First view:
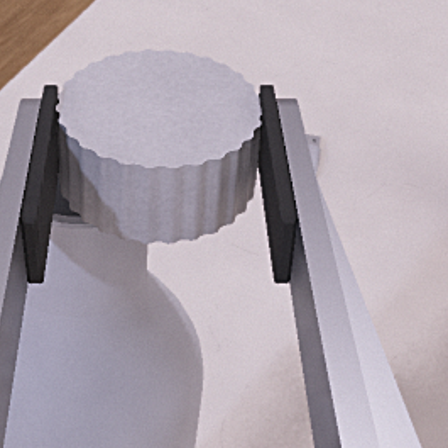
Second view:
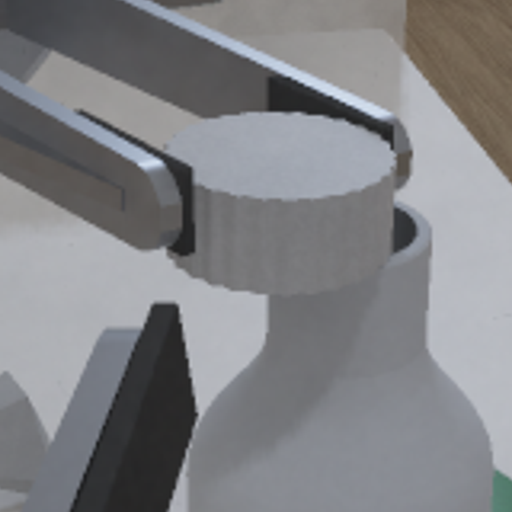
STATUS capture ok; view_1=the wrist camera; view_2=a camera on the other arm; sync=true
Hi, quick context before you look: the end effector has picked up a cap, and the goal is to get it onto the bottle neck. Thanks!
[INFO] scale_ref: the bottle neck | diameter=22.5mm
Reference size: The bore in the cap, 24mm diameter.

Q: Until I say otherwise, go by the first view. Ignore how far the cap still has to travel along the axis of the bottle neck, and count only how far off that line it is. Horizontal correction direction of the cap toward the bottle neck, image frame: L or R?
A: L
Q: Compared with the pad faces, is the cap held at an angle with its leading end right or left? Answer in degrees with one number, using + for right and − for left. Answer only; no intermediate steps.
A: -1.4
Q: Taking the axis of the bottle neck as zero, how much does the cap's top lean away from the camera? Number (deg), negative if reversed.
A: -2.2
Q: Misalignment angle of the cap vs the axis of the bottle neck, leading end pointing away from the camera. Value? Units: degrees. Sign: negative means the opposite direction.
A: 2.2
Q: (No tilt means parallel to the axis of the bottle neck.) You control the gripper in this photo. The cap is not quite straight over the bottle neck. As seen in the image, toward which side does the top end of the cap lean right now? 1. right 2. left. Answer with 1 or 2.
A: 2
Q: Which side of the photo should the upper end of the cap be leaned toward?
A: The right.
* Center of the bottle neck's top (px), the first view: (78, 176)
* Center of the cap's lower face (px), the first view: (157, 174)
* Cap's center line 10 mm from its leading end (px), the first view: (159, 120)
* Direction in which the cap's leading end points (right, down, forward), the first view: [-0.02, 0.86, 0.51]
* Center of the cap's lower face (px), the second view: (279, 244)
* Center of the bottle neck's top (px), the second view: (350, 227)
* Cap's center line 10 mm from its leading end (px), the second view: (280, 174)
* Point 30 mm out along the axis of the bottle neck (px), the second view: (357, 23)
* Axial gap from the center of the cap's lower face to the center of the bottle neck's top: 1.1 mm
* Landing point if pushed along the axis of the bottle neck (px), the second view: (279, 251)
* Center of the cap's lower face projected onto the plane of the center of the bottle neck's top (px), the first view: (157, 180)
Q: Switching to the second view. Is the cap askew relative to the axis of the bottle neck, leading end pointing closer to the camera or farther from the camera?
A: Closer
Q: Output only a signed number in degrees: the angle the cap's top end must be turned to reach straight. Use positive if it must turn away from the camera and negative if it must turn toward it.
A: -3.2
